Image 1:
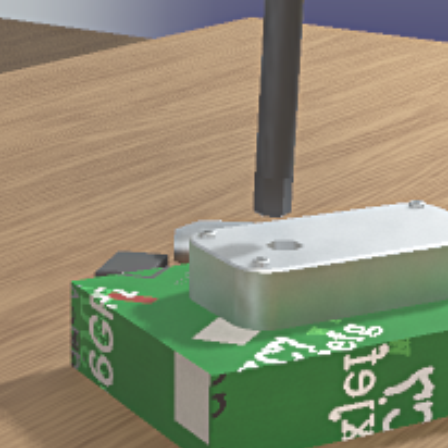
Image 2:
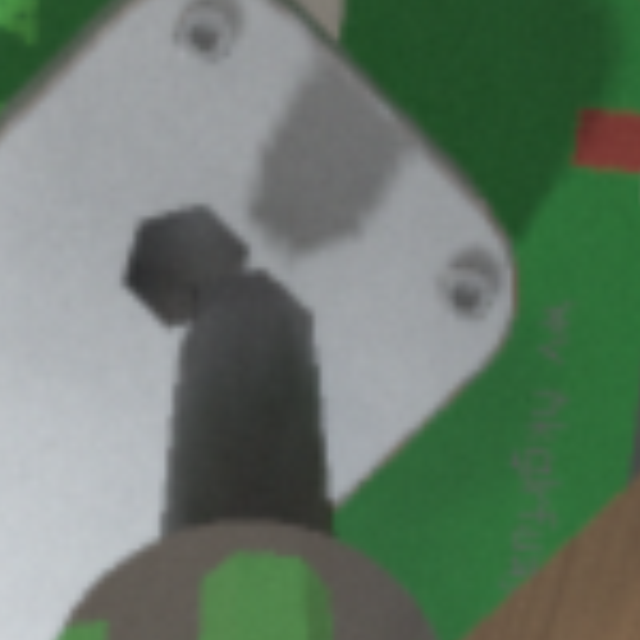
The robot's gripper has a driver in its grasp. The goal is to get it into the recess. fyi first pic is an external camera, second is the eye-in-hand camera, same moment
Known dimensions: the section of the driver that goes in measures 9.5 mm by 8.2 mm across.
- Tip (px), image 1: (271, 213)
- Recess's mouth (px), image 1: (284, 245)
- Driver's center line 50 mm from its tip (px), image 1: (283, 15)
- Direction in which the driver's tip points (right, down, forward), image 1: [-0.09, 0.98, 0.19]
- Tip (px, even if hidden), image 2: (247, 329)
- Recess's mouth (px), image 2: (186, 266)
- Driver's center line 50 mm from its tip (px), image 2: (246, 574)
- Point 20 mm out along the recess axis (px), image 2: (188, 334)
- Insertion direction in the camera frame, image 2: [-0.06, -0.31, 0.95]
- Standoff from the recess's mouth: 7.1 mm
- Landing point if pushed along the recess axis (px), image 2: (244, 305)
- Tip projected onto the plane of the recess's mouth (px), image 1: (271, 240)
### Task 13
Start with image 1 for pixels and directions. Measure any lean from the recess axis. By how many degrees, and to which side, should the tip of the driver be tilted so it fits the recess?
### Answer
2° to the right
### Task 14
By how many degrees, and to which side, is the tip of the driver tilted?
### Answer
2° to the left
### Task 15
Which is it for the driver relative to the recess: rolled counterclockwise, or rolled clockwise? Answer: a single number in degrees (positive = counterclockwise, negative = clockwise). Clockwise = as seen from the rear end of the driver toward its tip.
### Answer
2
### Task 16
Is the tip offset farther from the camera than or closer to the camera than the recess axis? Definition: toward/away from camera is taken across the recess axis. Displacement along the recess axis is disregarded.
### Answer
Farther
